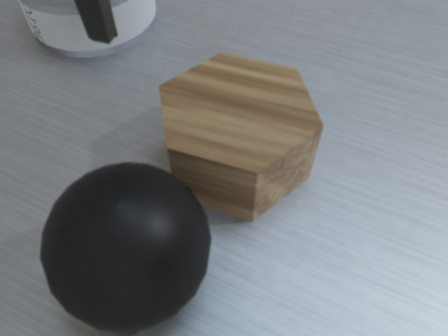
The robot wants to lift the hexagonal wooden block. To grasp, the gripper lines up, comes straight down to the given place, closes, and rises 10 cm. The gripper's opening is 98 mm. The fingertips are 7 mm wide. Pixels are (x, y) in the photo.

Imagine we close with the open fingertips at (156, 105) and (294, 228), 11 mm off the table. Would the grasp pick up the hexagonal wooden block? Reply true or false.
true
